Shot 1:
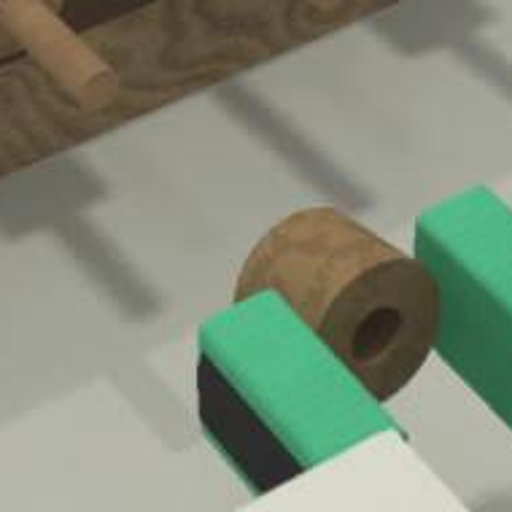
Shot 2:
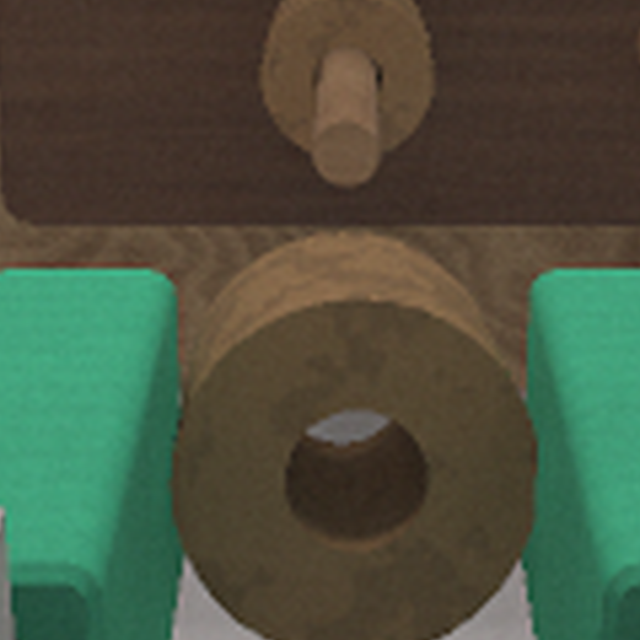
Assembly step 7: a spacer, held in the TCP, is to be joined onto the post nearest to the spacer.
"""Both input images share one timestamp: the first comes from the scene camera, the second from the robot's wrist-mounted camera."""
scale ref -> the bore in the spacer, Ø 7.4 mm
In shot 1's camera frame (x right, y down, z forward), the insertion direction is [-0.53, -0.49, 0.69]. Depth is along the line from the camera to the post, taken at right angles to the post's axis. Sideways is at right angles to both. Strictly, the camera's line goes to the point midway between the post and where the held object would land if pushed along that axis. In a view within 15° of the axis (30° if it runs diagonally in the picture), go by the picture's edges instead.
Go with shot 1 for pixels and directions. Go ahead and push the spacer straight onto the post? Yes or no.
No. Swing the spacer's tail end 7° down in the image and 5° away from the camera, pivoting on its leading end. Then push it straight on.
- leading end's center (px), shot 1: (297, 280)
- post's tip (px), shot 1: (100, 90)
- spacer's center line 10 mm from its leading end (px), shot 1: (350, 317)
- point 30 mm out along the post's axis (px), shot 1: (223, 211)
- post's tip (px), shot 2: (346, 153)
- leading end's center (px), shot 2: (343, 384)
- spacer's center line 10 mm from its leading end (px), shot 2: (351, 446)
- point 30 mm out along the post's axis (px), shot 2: (344, 286)
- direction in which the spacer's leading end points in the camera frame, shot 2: [-0.05, -0.06, 1.00]
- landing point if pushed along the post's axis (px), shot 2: (346, 148)
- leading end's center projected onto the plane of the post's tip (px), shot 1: (100, 87)
